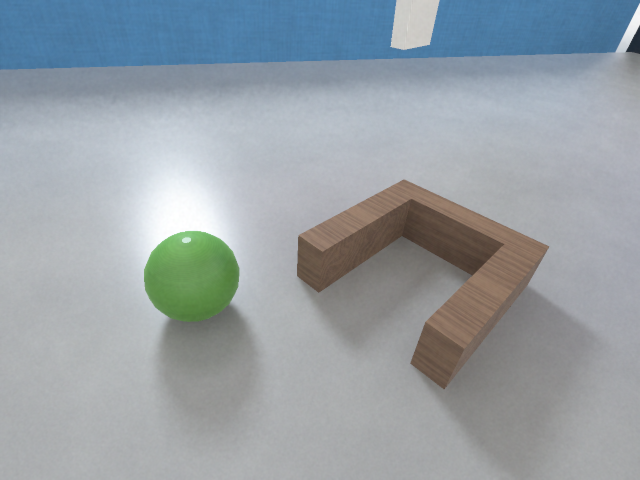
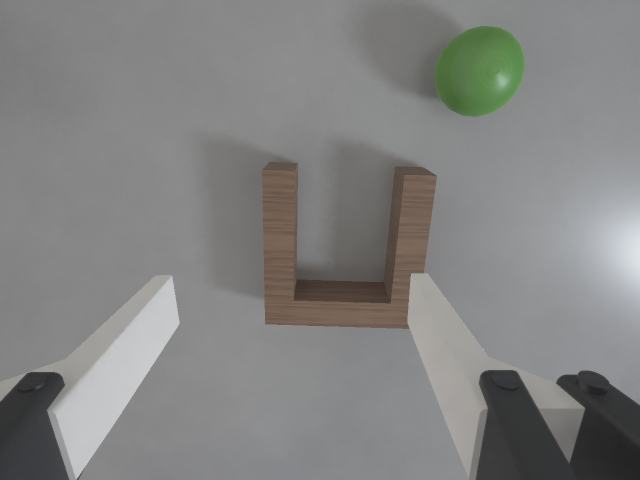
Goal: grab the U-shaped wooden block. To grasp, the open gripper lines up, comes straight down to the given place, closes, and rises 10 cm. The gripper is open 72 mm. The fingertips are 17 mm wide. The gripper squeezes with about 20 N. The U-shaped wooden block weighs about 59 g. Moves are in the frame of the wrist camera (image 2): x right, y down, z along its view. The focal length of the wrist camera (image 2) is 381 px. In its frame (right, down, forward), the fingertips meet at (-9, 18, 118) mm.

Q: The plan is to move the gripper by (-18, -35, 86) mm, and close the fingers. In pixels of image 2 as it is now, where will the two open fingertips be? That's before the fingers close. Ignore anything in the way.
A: (202, 209) and (336, 208)

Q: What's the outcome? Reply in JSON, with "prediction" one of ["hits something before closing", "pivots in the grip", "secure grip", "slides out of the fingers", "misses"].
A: {"prediction": "secure grip"}

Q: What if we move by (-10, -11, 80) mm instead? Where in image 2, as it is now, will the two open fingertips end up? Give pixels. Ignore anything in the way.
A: (214, 254) and (352, 253)

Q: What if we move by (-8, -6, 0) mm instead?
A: (149, 281) and (382, 280)
